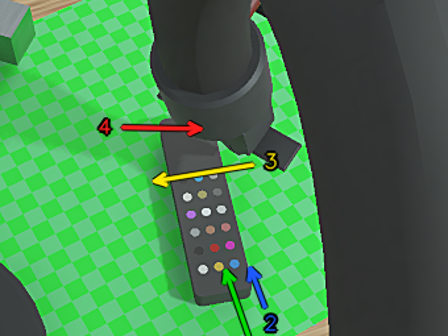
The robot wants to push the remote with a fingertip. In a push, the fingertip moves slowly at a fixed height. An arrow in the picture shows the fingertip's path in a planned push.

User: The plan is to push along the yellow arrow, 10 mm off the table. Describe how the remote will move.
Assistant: It slides, and turns counterclockwise by about 40° (seen from above).
